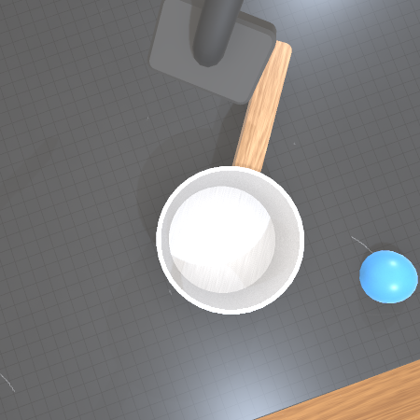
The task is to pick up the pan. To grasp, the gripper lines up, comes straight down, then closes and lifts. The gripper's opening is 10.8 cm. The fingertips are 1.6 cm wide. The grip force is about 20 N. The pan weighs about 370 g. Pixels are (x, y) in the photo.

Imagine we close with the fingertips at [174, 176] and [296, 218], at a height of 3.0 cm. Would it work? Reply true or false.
false
